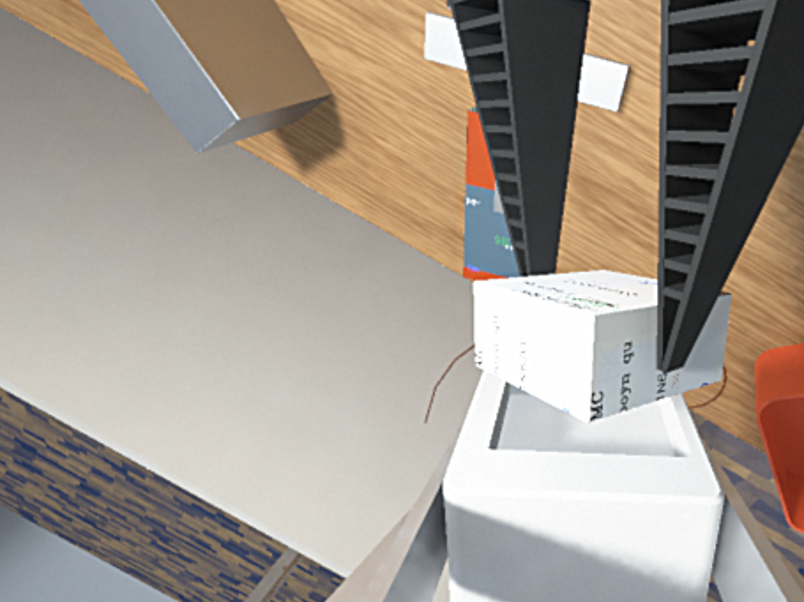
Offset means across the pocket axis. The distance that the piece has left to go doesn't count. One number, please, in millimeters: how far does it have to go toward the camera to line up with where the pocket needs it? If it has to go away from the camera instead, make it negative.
-2.3 mm
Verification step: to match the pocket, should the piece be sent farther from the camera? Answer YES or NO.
YES
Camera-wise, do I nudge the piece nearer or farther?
farther
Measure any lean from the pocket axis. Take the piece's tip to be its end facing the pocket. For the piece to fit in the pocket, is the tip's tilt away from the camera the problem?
No
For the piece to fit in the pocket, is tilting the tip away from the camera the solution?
Yes
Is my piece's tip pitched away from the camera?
No.
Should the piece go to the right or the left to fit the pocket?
It should go to the left.
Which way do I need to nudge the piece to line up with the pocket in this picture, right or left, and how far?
Left, 1.9 mm
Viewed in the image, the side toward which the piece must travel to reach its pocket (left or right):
Left
